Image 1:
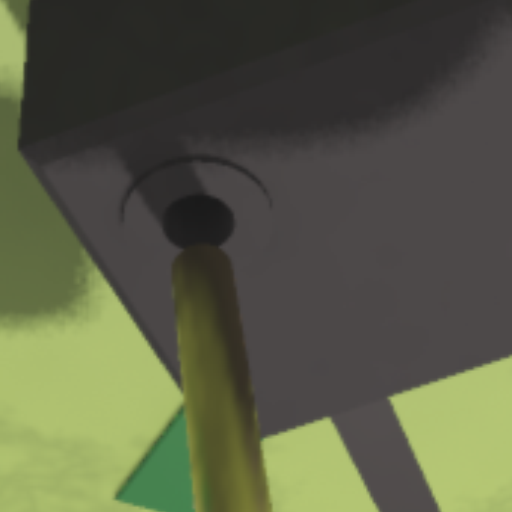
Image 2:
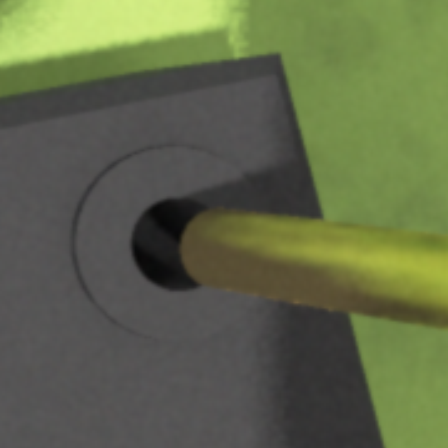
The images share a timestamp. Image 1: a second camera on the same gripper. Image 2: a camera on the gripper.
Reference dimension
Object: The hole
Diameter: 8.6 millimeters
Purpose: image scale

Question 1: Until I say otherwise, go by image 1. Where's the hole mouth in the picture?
[198, 223]
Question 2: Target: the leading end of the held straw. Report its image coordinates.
[202, 270]
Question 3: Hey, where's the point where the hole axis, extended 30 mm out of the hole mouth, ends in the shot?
[212, 406]
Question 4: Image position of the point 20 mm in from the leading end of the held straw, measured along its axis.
[216, 377]
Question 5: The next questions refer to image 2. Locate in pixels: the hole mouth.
[179, 244]
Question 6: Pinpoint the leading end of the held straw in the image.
[219, 248]
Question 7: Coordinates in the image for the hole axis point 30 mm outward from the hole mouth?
[344, 260]
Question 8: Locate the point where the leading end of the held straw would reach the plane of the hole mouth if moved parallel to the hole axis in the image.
[179, 244]
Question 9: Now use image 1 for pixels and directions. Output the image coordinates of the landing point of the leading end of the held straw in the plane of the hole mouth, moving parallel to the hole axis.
[198, 223]
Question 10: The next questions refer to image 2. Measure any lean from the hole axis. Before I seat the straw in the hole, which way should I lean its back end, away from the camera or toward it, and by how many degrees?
Toward the camera, by 7 degrees.
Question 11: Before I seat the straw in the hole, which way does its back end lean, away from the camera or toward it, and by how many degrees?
Away from the camera, by 7 degrees.
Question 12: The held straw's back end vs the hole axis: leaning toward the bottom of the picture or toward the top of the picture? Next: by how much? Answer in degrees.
down, 2°
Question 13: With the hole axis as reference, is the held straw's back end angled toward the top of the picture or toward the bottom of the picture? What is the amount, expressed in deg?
down, 2°
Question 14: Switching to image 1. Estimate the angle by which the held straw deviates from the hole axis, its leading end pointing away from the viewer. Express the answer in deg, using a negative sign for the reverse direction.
7
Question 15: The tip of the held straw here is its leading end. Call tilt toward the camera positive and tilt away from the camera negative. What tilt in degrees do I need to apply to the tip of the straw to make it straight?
+7°
